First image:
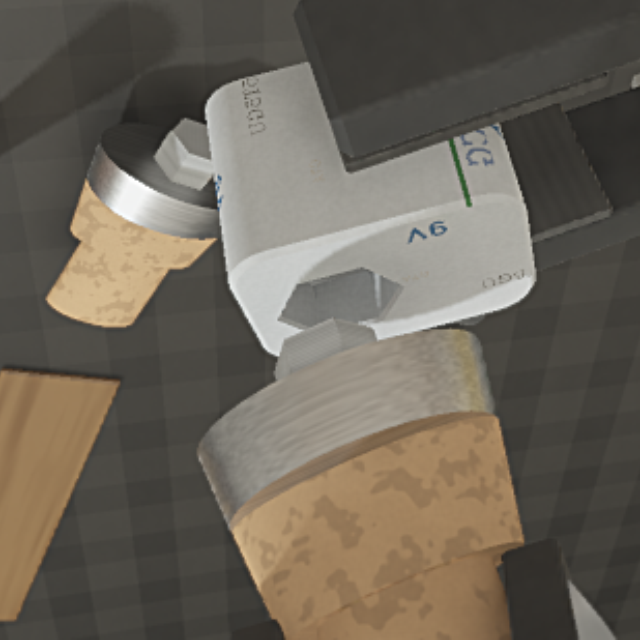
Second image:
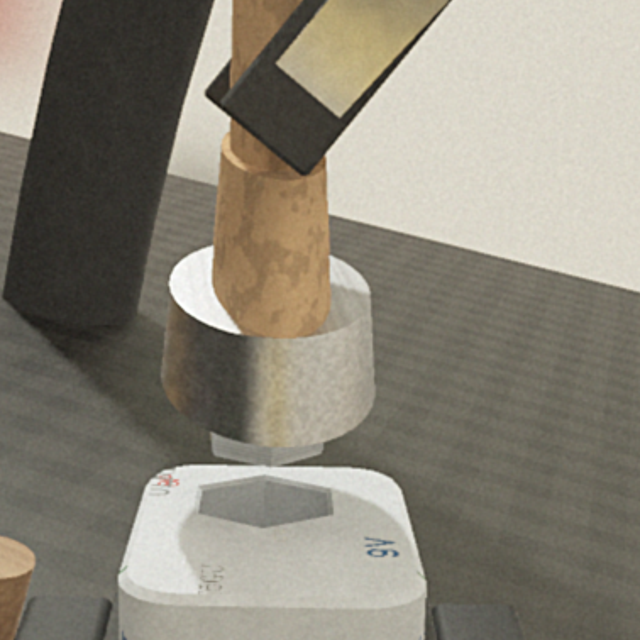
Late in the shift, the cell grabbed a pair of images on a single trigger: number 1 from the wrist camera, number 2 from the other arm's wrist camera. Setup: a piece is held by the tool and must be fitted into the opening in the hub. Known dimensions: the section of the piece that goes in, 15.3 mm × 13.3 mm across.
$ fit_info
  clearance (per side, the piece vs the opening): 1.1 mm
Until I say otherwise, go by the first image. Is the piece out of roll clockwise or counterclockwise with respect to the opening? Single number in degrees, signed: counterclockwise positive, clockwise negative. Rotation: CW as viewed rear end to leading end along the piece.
6
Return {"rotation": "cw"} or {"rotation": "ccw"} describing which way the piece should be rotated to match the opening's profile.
{"rotation": "cw"}
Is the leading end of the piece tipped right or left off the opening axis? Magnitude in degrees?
Left, 7°
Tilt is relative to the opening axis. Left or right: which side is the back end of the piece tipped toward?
Right
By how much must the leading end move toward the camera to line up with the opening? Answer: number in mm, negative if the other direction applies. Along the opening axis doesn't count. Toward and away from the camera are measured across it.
0.4
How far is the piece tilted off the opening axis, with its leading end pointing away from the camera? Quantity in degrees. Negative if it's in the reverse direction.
1
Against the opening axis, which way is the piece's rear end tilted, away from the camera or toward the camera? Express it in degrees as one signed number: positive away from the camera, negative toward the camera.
-1
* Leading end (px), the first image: (322, 347)
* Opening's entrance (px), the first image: (341, 303)
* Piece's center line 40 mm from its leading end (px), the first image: (414, 624)
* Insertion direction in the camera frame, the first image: [-0.20, -0.78, 0.59]
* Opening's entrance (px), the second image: (263, 499)
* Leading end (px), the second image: (265, 442)
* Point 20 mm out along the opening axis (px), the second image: (266, 337)
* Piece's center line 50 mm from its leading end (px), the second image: (275, 26)
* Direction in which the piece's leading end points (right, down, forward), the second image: [-0.02, 0.95, 0.31]
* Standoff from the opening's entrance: 6.0 mm
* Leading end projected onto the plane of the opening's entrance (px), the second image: (264, 489)
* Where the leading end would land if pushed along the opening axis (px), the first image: (315, 310)
